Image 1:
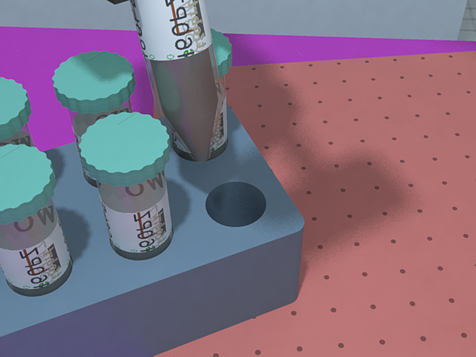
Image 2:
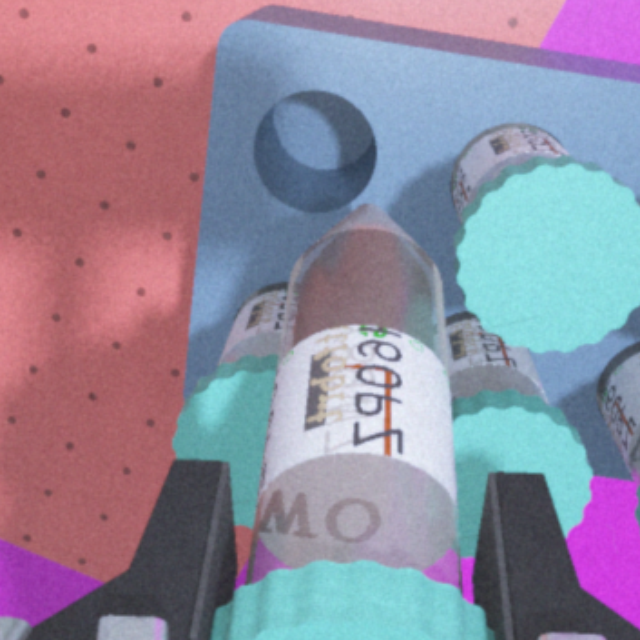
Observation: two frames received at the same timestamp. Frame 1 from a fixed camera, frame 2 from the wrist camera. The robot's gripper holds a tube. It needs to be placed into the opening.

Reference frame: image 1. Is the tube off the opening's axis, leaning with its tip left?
No
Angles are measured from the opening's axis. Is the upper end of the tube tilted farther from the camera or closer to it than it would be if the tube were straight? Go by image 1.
farther
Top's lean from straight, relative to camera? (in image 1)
15° away from the camera.
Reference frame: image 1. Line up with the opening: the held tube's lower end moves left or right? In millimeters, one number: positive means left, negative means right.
-13
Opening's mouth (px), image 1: (235, 203)
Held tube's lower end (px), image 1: (201, 158)
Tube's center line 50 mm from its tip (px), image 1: (176, 42)
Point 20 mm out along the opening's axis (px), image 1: (235, 172)
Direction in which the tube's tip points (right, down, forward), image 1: [0.16, 0.84, 0.51]
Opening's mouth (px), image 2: (315, 153)
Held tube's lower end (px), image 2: (368, 218)
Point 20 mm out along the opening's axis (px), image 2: (309, 173)
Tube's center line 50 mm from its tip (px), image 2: (361, 400)
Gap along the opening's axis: 29 mm
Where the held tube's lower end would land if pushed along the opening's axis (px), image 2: (369, 182)
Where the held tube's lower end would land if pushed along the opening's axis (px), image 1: (205, 205)
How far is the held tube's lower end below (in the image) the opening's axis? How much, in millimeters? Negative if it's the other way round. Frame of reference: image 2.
6
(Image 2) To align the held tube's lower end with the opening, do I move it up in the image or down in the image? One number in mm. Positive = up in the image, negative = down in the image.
6
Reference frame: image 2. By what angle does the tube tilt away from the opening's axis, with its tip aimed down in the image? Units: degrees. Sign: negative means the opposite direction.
-17
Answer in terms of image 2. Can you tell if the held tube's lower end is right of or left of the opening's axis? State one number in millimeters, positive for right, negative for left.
12
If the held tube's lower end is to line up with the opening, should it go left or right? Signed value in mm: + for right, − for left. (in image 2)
-12
